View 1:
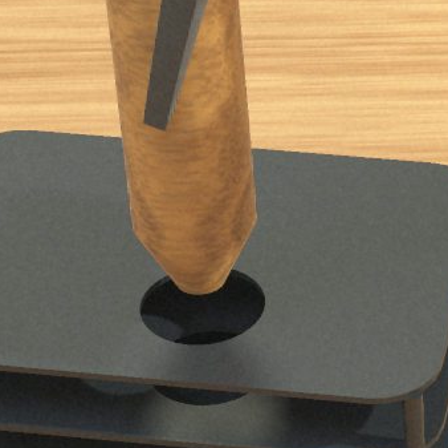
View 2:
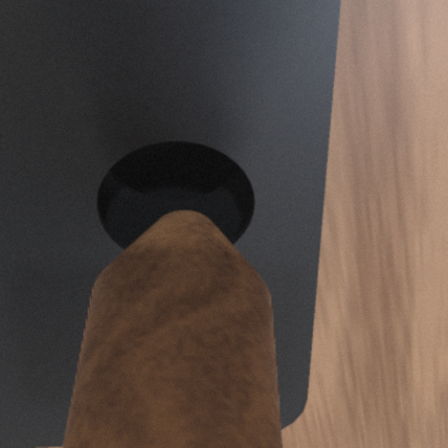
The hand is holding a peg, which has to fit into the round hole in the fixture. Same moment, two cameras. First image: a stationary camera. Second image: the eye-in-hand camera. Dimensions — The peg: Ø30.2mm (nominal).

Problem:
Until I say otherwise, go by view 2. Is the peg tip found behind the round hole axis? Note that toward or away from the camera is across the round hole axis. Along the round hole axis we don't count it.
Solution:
no
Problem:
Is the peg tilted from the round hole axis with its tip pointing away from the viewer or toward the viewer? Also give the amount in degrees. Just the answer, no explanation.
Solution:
toward, 1 degree
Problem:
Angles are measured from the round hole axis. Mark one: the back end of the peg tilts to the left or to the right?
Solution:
left
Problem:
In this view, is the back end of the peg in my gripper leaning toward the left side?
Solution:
Yes
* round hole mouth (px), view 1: x=202, y=304
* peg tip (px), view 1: x=200, y=280
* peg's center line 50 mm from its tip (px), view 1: x=183, y=106
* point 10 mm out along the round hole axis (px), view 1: x=199, y=273
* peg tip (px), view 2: x=185, y=234
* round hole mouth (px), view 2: x=175, y=206
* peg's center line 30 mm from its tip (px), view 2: x=177, y=366
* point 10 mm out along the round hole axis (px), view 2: x=176, y=240
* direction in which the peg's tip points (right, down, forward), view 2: [0.05, -0.61, 0.79]
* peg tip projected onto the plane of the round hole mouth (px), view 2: x=184, y=203
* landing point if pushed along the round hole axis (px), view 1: x=203, y=309
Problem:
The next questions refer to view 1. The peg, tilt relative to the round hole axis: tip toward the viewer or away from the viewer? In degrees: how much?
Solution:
toward, 4 degrees
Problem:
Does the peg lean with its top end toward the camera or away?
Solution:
away
